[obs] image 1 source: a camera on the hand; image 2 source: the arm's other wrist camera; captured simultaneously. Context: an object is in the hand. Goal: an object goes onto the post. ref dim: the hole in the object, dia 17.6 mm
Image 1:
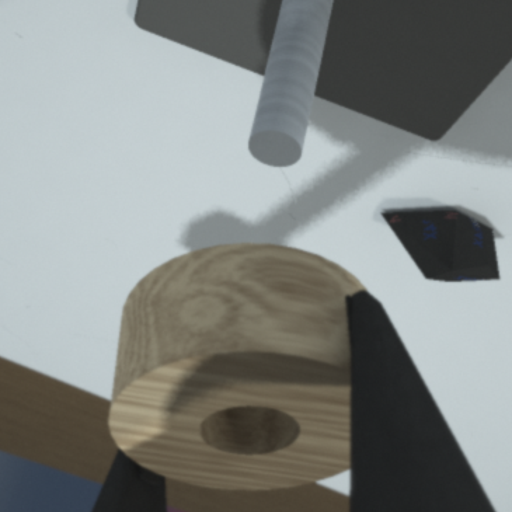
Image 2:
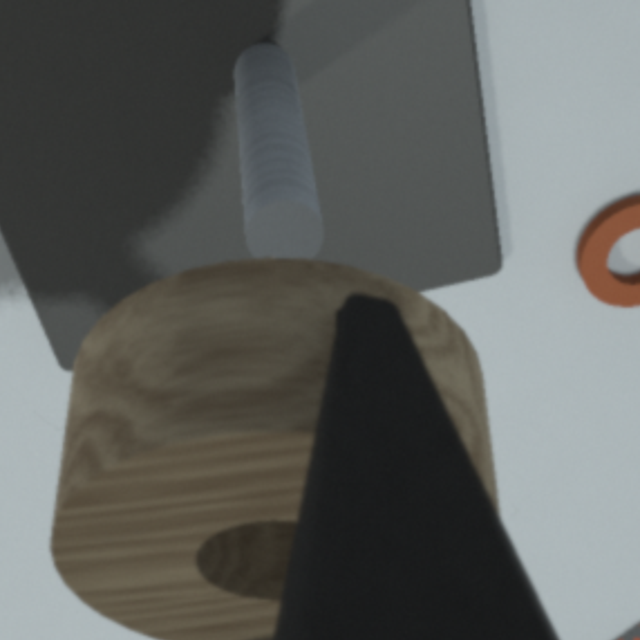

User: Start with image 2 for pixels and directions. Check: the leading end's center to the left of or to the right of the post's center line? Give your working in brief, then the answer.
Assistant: Leading end at (277, 400), post at (284, 235)
Gap along the axis ≈ 40.9 mm
Pushed straight on, it lands at (261, 231)
Its miss has a component of 22.4 px to the left
Scale that way ≈ 6.83 px/mm
Offset = 22.4 / 6.83 = 3.3 mm
Answer: left
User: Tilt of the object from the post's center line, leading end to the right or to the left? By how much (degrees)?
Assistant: right, 5 degrees
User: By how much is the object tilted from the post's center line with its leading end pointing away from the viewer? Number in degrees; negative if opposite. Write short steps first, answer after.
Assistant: If it were straight, the object would be seen about 37° from end-on
It's seen about 53° from end-on
Its tail end leans 53 - 37 = 16° away from the viewer, so its leading end points toward the viewer
Answer: -16
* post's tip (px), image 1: (274, 149)
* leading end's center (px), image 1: (249, 330)
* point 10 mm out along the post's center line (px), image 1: (266, 188)
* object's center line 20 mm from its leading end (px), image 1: (249, 422)
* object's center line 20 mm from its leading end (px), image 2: (277, 547)
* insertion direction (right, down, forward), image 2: [-0.06, -0.64, 0.77]
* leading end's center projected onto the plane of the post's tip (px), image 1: (286, 158)
